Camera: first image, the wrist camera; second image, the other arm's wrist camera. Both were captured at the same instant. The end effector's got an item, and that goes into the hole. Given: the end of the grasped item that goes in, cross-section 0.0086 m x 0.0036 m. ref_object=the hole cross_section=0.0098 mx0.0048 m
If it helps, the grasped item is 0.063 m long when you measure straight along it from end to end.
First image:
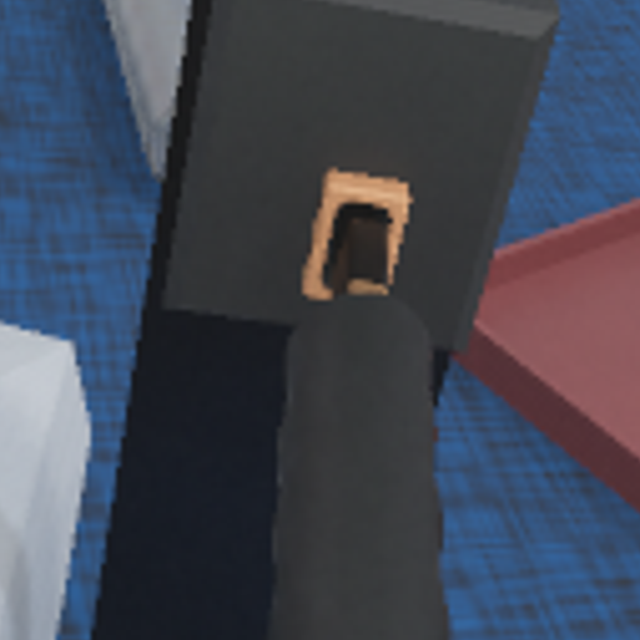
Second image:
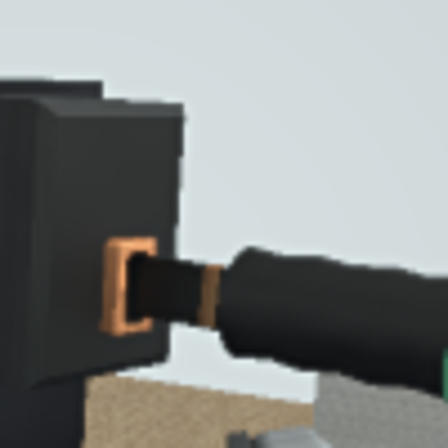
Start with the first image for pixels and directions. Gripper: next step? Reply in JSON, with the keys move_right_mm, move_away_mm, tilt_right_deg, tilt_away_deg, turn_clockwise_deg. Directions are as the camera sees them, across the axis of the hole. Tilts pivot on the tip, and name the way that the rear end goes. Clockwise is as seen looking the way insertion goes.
{"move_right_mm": -0.2, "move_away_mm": 0.5, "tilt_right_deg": 0, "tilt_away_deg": 0, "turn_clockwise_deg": -4}
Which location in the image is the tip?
(357, 254)
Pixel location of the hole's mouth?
(355, 249)
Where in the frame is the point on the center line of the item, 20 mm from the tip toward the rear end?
(357, 388)
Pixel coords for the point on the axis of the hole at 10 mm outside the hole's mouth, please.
(355, 311)
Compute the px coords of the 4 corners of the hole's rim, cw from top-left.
(340, 201), (391, 210), (370, 295), (321, 287)
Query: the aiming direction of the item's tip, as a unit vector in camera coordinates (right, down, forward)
[0.00, -0.49, 0.87]
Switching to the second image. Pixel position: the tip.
(146, 285)
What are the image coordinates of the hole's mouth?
(136, 287)
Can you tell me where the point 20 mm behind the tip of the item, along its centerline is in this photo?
(266, 306)
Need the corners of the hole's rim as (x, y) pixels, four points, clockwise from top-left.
(128, 254), (149, 252), (145, 320), (123, 324)
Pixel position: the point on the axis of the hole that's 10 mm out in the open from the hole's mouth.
(194, 298)
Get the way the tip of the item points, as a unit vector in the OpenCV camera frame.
[-0.74, -0.17, 0.65]
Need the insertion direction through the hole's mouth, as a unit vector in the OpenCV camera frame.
[-0.74, -0.17, 0.65]
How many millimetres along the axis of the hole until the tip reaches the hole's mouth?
1.6 mm
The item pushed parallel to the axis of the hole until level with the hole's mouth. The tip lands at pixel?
(137, 284)
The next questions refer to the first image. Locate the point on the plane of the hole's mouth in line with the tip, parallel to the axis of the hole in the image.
(357, 244)
